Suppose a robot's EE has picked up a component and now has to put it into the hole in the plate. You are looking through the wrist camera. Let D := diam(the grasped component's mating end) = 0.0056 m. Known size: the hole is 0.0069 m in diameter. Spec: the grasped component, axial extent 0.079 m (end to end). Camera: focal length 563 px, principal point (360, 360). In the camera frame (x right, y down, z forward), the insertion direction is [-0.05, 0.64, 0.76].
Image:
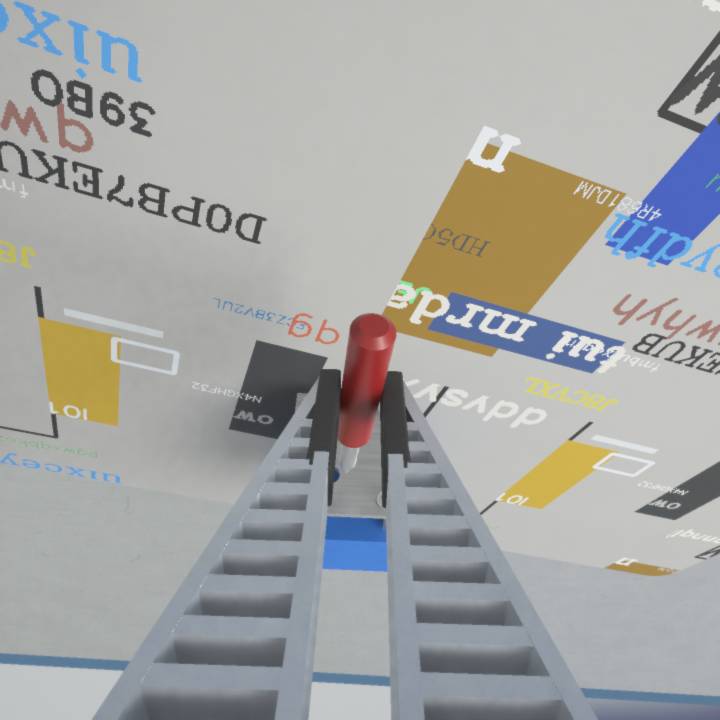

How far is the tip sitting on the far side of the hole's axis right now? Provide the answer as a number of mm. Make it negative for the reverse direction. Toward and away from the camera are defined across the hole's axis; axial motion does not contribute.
-2.9
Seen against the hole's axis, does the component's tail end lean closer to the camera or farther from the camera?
closer
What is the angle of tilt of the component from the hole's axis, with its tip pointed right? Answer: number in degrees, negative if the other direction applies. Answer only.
-3
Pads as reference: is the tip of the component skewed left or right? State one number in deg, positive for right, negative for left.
-5
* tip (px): (345, 472)
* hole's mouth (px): (329, 474)
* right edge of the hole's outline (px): (339, 474)
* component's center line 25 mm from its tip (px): (352, 438)
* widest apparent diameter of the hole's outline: 20 px
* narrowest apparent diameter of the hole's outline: 18 px
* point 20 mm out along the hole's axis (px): (330, 444)
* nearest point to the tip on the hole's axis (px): (330, 464)
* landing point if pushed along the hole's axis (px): (344, 482)
